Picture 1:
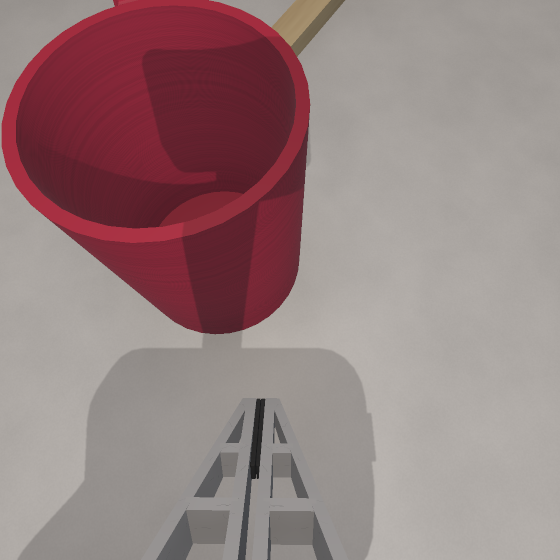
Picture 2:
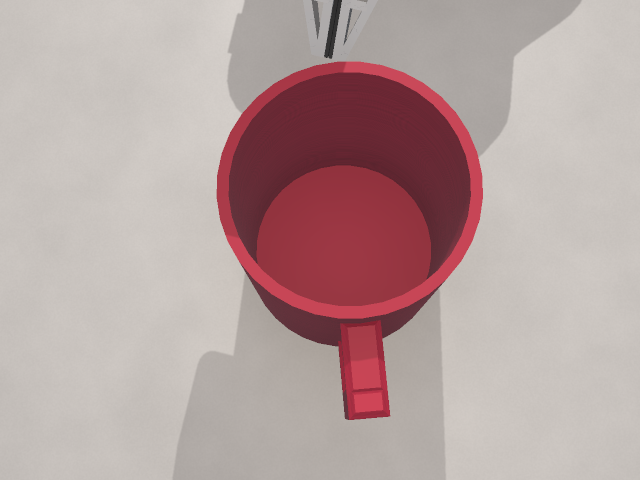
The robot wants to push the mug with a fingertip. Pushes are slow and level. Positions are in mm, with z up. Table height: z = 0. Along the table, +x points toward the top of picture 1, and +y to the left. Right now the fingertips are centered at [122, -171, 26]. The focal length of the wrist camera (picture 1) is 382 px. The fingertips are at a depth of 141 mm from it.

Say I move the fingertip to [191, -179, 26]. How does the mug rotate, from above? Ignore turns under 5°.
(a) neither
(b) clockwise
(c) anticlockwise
c

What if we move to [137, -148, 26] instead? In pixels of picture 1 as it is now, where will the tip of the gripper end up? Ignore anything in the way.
[201, 363]

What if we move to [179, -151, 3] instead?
[224, 280]

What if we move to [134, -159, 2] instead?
[238, 378]

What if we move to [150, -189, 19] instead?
[307, 332]
